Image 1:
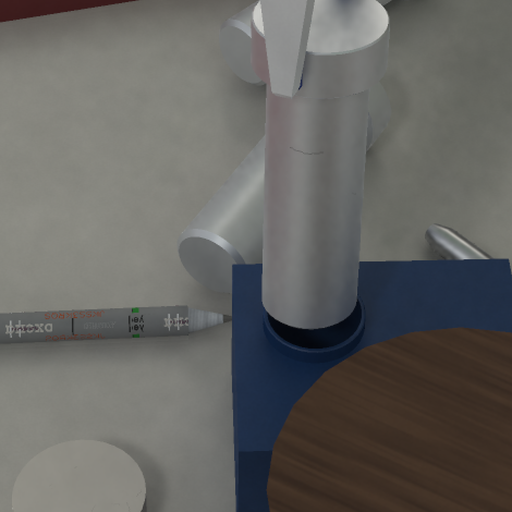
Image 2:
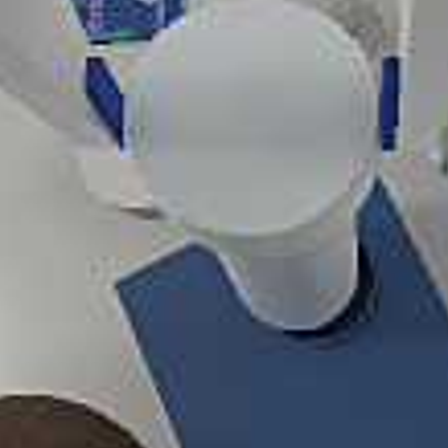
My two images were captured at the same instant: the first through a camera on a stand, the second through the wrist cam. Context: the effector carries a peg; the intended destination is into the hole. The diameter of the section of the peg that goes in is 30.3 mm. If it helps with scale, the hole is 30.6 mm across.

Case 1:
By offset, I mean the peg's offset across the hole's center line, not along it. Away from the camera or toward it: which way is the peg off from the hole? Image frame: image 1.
toward
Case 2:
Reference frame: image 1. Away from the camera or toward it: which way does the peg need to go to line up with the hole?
away
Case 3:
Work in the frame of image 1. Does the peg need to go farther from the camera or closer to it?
Farther from the camera, by 2 mm.
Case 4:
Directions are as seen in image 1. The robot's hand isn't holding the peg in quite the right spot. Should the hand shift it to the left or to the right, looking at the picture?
It should shift it to the right.
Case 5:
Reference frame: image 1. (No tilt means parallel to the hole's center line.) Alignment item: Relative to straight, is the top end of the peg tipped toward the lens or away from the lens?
The top end is tipped 9° away from the lens.
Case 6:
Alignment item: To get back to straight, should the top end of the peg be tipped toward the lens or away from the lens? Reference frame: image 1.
The top end should be tipped 9° toward the lens.
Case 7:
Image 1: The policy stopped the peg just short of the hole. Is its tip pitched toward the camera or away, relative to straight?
Its tip is pitched toward the camera.
